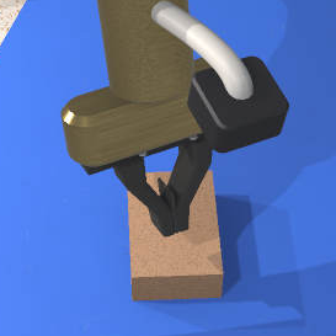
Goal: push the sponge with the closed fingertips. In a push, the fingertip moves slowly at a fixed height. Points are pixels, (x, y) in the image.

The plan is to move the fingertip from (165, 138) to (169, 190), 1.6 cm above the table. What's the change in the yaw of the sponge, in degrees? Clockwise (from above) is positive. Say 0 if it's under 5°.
0
